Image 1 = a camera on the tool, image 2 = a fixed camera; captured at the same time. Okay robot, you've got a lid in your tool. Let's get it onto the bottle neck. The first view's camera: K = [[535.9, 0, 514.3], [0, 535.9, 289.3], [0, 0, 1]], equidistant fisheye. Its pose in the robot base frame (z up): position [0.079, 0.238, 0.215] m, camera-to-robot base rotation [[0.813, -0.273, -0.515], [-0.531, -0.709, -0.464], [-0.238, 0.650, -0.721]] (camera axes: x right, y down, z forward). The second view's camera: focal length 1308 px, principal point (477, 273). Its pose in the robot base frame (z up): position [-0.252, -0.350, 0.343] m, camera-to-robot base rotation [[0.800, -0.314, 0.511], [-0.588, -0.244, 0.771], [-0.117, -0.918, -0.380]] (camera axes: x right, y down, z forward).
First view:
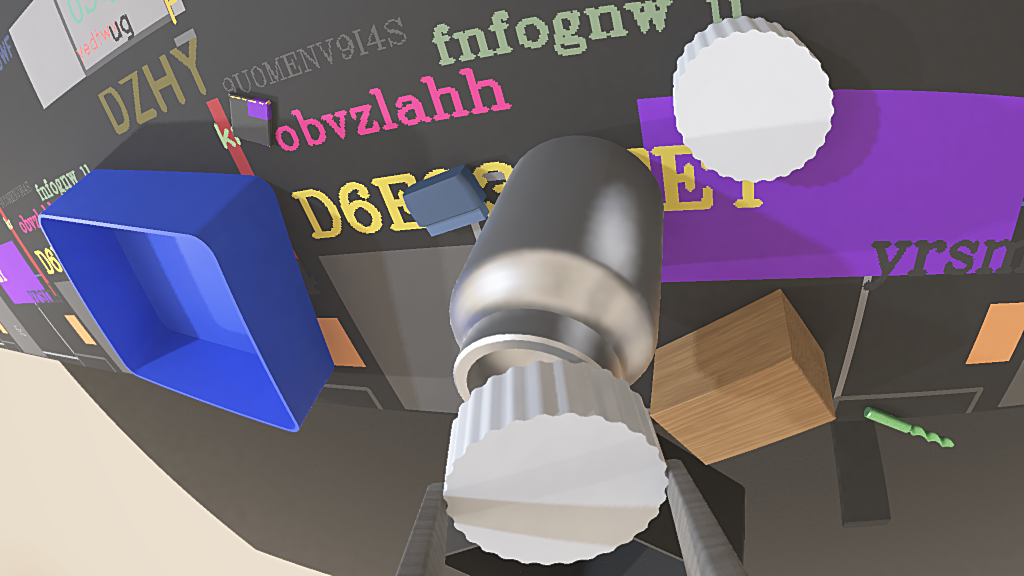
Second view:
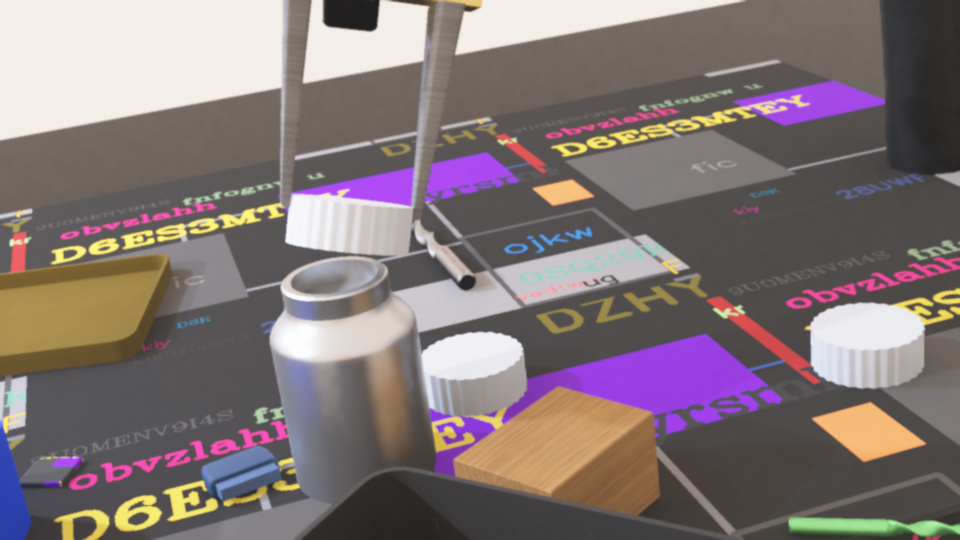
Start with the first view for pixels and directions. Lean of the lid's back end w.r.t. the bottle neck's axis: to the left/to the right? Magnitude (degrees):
right, 12 degrees
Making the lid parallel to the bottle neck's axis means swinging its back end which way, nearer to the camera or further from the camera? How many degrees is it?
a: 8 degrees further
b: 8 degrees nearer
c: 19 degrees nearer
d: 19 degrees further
d
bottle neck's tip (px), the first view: (533, 396)
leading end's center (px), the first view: (551, 443)
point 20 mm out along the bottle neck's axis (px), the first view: (516, 454)
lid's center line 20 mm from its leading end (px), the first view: (556, 497)
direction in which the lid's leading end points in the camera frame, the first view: [-0.01, -0.43, 0.90]
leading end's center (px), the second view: (347, 247)
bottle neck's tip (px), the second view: (334, 276)
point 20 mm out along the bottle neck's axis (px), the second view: (326, 235)
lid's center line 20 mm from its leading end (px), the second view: (351, 203)
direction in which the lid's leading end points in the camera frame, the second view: [-0.11, 0.99, 0.08]
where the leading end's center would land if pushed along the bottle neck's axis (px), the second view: (352, 275)
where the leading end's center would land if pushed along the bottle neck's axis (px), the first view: (561, 404)
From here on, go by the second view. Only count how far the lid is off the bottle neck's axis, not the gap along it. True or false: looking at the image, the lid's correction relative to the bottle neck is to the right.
False
